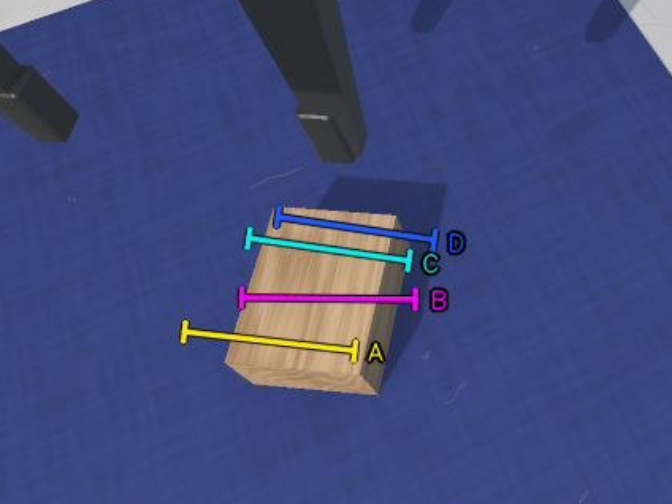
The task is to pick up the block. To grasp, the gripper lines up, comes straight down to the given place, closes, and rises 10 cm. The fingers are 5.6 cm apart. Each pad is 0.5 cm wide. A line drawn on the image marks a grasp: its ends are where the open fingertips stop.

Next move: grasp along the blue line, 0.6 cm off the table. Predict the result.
It slips out as the fingers close.
